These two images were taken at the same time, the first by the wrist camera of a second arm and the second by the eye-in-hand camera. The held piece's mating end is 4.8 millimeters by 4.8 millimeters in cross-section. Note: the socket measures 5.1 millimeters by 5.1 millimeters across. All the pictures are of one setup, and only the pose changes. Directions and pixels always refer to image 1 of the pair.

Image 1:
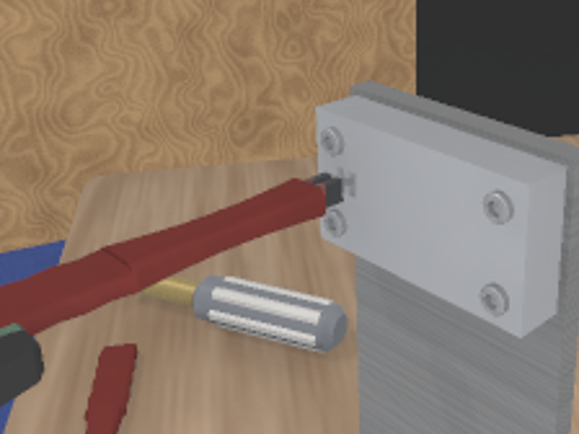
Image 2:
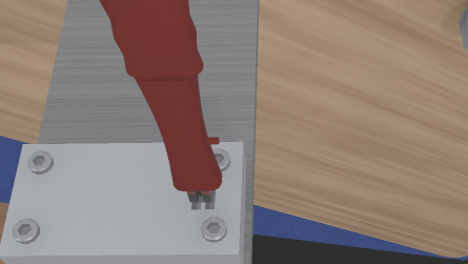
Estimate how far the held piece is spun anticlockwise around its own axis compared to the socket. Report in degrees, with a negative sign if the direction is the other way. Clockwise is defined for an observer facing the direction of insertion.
0
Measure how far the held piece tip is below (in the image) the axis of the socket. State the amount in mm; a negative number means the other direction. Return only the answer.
0.0
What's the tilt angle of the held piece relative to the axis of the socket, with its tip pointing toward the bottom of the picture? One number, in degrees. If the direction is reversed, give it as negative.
0
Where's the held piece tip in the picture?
(335, 186)
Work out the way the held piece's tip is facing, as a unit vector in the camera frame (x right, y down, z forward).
[0.65, -0.25, 0.72]

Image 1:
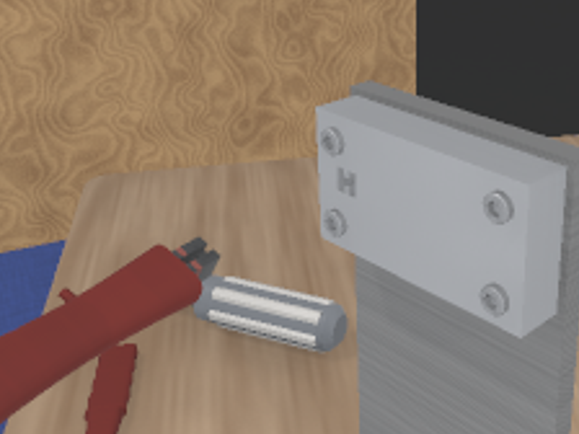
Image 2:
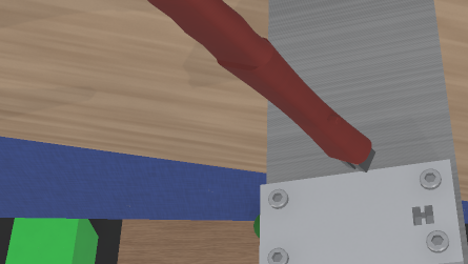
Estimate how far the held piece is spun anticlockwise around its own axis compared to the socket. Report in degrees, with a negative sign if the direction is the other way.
-30
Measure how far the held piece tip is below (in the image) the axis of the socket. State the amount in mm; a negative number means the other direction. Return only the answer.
+2.9
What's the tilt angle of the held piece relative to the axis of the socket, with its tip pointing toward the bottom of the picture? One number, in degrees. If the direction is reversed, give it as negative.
-7
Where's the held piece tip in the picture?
(205, 255)
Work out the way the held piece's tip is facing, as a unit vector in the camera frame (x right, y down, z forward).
[0.42, -0.28, 0.86]
